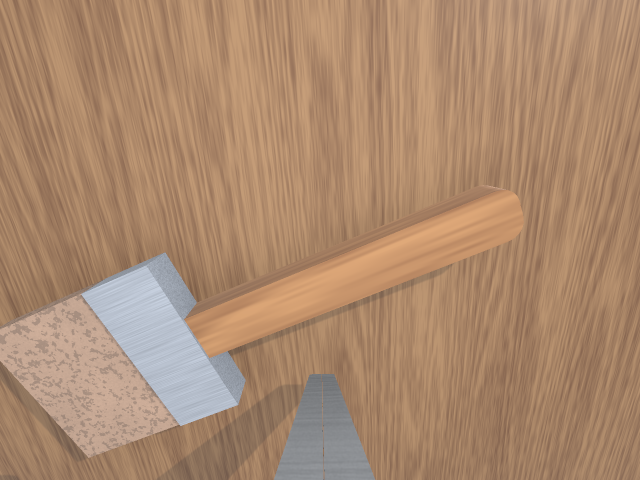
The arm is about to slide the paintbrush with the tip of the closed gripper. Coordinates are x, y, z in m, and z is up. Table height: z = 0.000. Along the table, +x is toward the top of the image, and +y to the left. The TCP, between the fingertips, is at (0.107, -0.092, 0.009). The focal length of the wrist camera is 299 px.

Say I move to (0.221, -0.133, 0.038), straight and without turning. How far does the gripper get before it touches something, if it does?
All the way

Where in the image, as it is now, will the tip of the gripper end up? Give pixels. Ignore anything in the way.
(543, 4)

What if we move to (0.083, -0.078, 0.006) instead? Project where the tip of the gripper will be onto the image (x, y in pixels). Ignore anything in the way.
(289, 422)
